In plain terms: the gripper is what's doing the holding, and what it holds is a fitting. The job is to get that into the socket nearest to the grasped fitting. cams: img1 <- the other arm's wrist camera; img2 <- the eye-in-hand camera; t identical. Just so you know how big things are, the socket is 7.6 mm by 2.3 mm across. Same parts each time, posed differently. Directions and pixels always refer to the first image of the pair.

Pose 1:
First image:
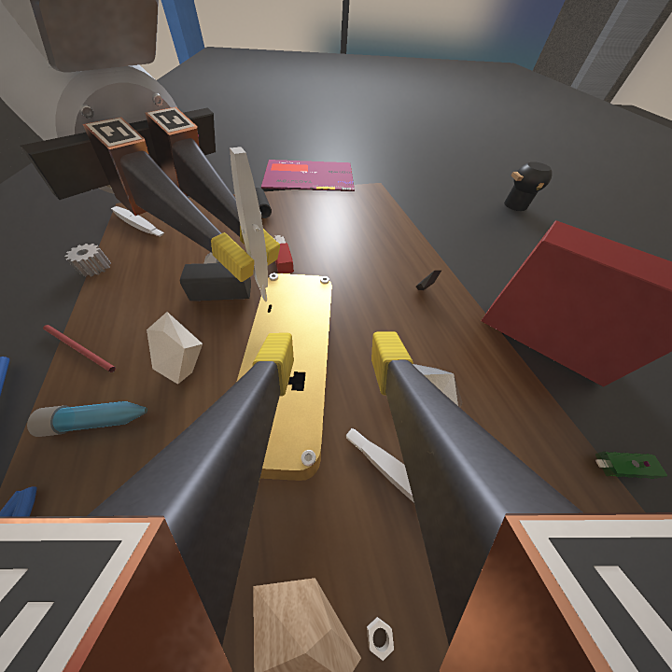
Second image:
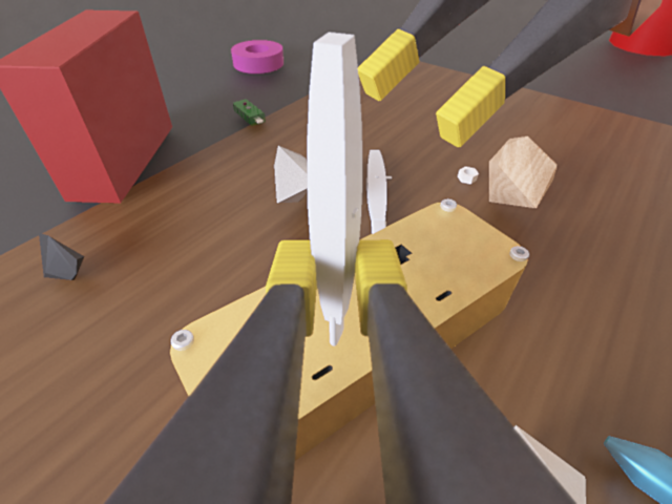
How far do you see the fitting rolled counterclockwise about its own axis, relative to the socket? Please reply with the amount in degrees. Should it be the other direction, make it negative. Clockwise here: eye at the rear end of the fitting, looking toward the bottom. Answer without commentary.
33

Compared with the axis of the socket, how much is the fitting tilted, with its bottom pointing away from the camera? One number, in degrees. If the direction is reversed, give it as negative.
1
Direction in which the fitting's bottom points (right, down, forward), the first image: [-0.07, 0.59, 0.81]

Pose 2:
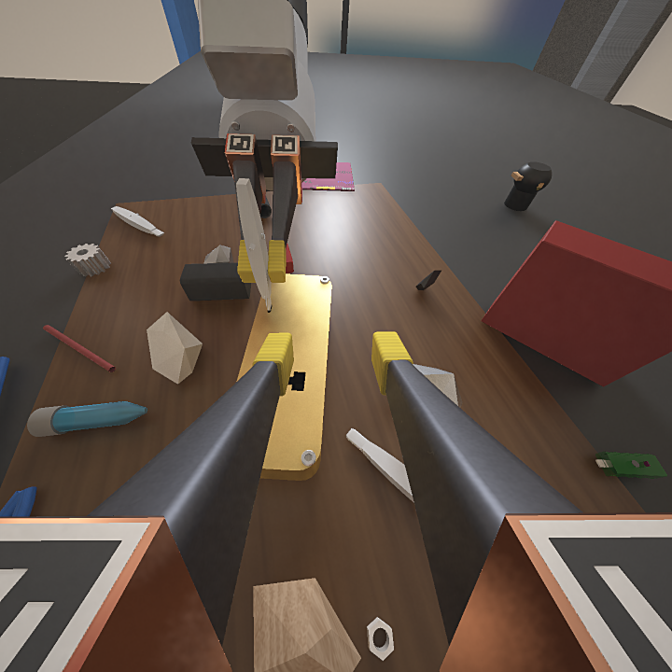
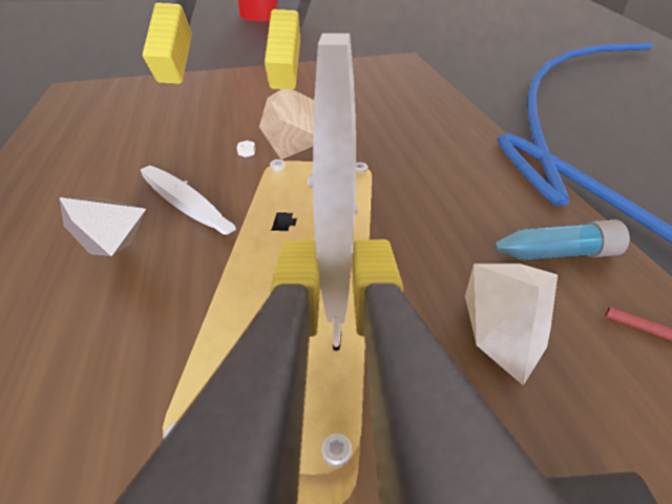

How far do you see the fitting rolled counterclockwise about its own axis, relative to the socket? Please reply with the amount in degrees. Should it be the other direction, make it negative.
0

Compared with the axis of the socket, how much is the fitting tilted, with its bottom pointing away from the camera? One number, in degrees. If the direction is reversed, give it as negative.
0
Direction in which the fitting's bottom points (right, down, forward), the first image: [-0.04, 0.59, 0.81]

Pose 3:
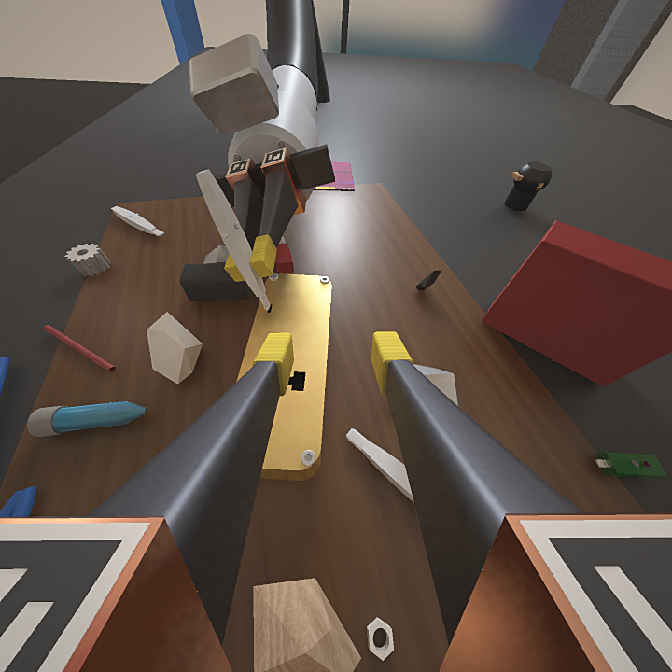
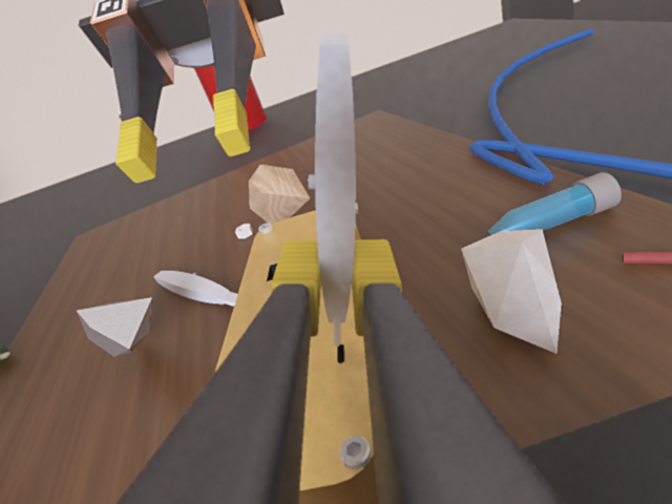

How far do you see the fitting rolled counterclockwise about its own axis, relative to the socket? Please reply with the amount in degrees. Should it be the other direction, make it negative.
-3

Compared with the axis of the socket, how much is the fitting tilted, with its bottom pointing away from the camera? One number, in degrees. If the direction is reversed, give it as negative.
-16
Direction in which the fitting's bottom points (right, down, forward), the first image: [0.23, 0.72, 0.65]
